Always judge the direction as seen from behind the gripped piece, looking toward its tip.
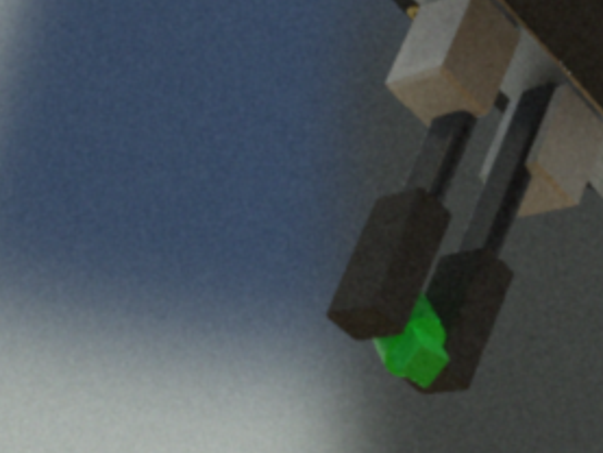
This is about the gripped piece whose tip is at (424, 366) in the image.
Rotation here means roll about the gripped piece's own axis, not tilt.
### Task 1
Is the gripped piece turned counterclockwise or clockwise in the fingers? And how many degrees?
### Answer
Clockwise, 8.8 deg
